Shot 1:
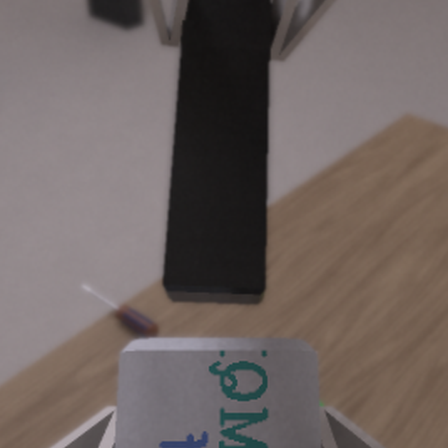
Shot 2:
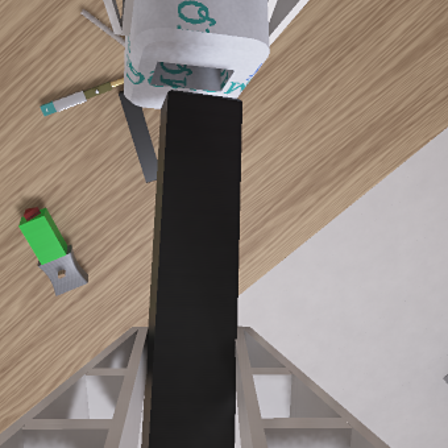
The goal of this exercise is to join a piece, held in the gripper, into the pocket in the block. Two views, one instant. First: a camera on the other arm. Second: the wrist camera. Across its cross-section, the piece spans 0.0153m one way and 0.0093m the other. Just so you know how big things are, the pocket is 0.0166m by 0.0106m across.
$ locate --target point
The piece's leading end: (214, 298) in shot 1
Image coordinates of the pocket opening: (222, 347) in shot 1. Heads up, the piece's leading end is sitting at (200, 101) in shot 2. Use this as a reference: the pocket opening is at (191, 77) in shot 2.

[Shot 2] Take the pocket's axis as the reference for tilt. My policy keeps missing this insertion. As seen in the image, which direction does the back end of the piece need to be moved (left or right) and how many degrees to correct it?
Right, 3 degrees
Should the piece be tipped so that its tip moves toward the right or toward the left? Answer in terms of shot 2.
Its tip should move toward the left.
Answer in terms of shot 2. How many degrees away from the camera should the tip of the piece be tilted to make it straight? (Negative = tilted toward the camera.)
2°
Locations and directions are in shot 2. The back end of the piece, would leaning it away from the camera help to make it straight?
No
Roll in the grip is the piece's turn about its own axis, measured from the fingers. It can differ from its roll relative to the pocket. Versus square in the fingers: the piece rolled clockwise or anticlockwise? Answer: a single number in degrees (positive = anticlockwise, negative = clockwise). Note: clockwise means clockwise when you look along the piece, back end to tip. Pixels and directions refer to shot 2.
-13
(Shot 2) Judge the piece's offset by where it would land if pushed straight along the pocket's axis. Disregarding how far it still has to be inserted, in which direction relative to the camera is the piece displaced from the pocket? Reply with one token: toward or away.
toward
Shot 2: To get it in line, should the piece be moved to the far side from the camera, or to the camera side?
To the far side from the camera, 3.1 mm.
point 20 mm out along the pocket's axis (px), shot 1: (222, 223)
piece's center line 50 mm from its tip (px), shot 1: (227, 25)
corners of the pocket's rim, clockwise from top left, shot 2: (157, 61), (235, 70), (221, 91), (150, 84)
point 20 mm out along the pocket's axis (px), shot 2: (191, 165)
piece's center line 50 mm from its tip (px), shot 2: (190, 351)
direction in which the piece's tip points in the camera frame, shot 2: [0.04, -0.98, 0.20]
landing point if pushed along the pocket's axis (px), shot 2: (200, 70)
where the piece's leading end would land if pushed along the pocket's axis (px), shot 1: (214, 345)
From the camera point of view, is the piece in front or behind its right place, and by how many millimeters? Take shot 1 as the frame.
In front, 3.5 mm
